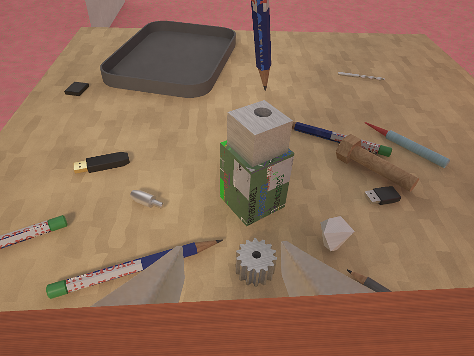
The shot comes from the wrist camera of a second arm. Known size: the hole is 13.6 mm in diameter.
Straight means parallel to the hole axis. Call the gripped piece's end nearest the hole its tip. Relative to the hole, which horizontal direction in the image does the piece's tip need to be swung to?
Left

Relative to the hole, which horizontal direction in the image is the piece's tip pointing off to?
Right

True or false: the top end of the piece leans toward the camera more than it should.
True

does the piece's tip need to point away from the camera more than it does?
no
